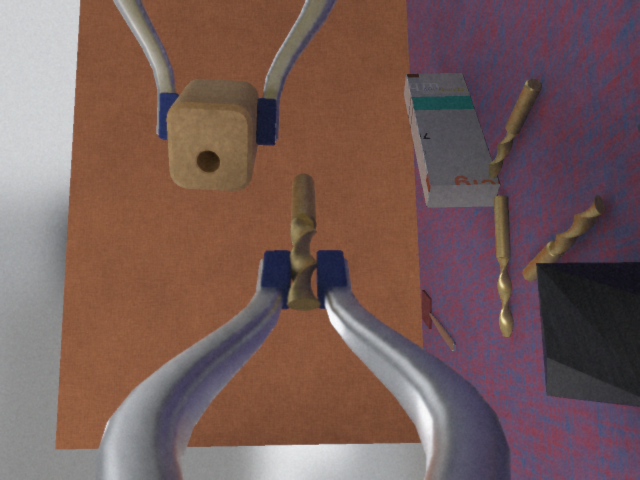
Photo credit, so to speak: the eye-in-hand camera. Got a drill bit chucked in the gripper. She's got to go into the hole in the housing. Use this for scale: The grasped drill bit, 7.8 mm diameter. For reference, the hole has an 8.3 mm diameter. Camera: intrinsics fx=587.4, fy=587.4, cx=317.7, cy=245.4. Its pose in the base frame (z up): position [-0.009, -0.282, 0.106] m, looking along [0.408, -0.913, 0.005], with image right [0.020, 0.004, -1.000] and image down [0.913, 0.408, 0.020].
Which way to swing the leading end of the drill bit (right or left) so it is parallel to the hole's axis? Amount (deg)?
0°
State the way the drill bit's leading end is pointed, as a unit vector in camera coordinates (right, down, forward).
[-0.02, -0.46, 0.89]
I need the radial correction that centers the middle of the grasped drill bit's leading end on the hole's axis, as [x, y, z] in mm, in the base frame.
[-6.9, 1.3, 33.5]
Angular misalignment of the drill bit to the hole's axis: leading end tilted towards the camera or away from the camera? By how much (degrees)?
0°
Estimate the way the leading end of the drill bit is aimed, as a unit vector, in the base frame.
[-0.06, -1.00, 0.02]
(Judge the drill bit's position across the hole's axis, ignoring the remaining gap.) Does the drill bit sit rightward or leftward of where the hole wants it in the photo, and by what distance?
Rightward, 34 mm
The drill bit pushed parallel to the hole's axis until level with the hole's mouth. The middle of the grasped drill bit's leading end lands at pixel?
(303, 177)
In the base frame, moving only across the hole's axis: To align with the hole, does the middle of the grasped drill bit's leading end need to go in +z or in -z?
+z
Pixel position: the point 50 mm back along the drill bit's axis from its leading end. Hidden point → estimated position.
(303, 249)
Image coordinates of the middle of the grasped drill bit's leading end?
(303, 183)
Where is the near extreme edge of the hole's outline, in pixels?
(209, 151)
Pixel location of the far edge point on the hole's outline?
(206, 172)
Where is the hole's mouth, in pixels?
(208, 162)
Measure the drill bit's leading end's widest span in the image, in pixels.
18 px
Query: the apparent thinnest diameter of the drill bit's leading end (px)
16 px
